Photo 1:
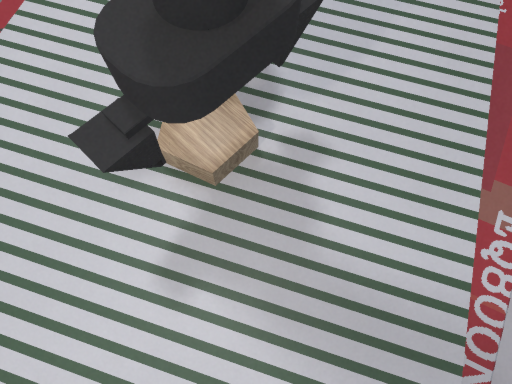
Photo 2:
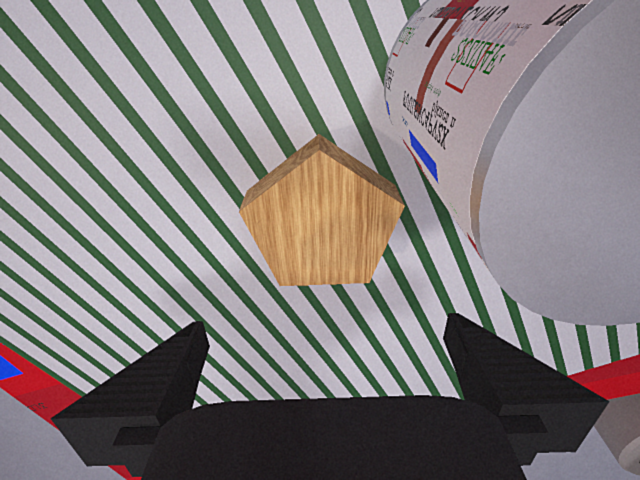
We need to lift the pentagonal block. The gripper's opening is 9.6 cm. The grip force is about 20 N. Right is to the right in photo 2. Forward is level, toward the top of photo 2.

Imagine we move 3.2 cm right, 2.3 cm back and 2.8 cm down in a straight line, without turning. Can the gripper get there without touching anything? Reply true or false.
true
